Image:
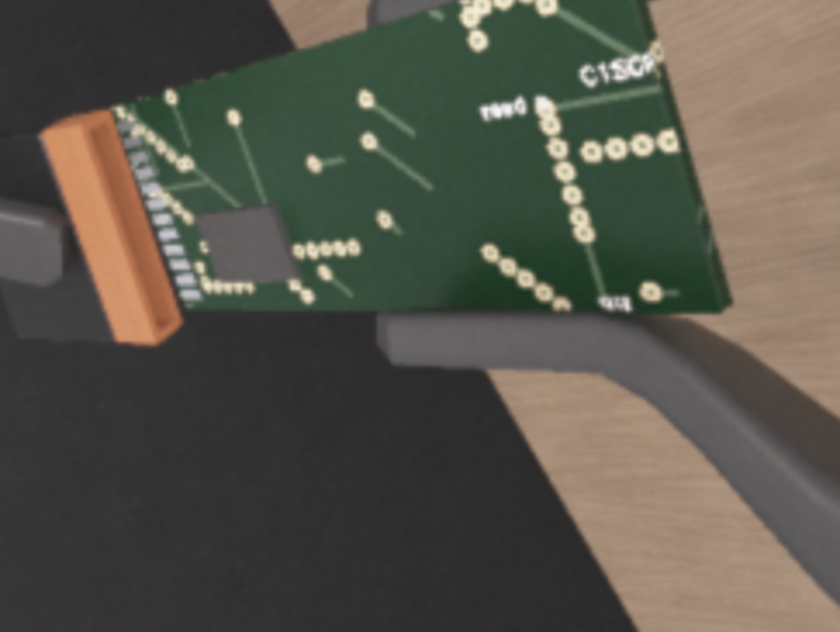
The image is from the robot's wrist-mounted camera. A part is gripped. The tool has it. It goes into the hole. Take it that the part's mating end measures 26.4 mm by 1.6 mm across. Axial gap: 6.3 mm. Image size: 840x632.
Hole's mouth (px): (133, 228)
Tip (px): (153, 208)
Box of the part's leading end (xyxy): [109, 105, 195, 309]
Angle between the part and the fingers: 14°
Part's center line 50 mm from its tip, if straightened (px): (586, 170)
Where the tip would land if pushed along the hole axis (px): (116, 212)
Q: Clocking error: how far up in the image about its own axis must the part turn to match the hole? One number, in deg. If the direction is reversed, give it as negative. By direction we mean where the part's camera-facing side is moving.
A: -2
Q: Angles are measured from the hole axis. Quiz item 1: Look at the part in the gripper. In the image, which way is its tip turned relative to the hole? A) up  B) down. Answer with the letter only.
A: B
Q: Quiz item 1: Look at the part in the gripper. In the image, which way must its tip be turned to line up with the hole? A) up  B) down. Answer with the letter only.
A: A
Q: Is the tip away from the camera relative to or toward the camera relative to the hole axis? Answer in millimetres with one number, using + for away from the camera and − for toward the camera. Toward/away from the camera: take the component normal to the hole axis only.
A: -3.0
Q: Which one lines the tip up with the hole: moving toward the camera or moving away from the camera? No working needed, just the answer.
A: Away
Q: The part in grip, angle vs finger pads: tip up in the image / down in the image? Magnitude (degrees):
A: Down, 1°
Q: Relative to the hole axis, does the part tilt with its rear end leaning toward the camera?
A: Yes
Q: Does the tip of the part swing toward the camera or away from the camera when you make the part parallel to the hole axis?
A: Toward
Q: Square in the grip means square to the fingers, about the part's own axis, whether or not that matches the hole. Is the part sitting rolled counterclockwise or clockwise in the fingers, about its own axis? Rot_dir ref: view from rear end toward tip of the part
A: Counterclockwise
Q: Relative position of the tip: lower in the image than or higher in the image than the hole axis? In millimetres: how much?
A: Higher, 2.3 mm
